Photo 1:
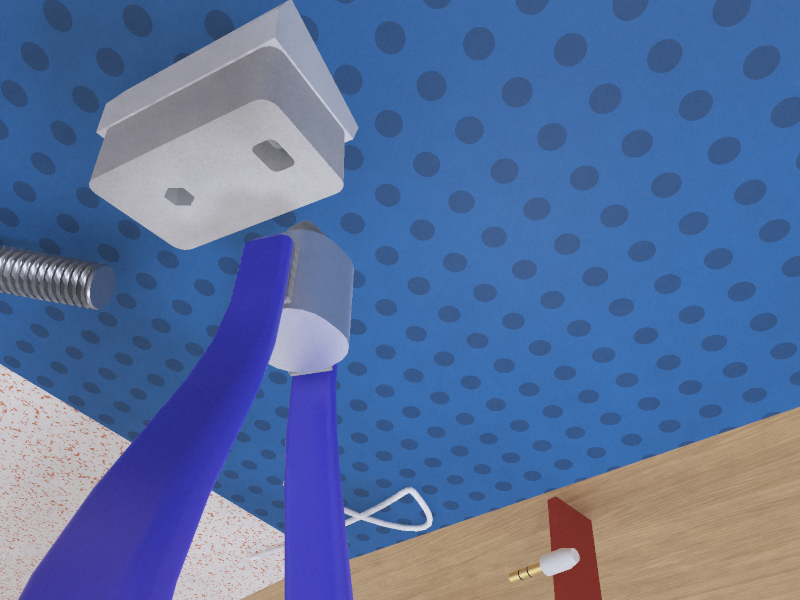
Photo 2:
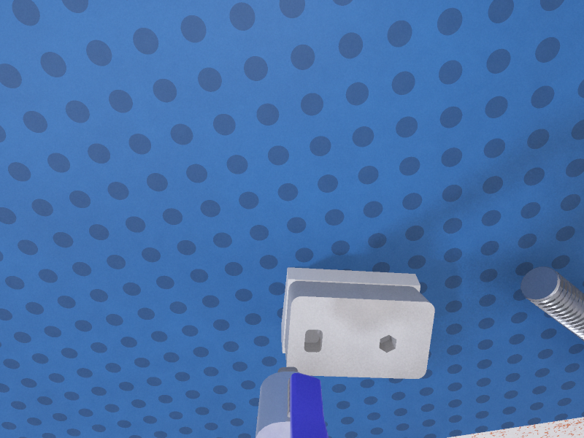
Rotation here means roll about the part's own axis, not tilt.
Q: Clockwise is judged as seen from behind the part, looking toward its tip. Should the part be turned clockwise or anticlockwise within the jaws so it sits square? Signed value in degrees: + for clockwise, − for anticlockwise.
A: 21

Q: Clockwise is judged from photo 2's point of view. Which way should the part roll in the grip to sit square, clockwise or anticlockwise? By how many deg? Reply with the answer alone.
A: 21° clockwise
